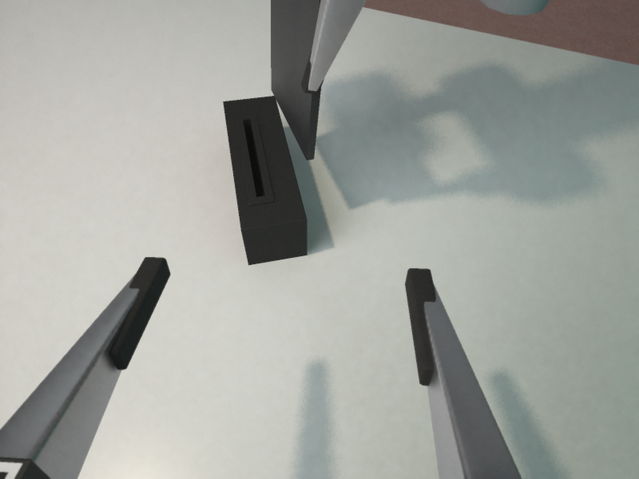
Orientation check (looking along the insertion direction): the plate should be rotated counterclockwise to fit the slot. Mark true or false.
False
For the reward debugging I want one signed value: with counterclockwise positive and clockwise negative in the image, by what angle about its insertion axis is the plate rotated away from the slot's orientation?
8°
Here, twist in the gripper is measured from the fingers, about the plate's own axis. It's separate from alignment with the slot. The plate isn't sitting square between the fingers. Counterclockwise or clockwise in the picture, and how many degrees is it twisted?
Counterclockwise, 8°
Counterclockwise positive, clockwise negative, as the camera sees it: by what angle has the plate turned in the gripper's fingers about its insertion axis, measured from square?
8°
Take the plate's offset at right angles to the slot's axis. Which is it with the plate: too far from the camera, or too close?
Too far from the camera, 5.4 mm.
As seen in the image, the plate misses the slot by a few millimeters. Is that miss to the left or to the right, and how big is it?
To the right, 23.7 mm
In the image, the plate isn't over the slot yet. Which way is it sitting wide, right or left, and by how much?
Right, 23.7 mm
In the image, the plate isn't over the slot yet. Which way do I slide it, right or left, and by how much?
Left, 23.7 mm
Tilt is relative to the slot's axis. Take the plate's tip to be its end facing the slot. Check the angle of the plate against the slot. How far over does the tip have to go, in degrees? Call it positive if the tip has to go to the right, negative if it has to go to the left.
+4°
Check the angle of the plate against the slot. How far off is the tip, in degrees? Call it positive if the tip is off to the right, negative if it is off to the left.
-4°
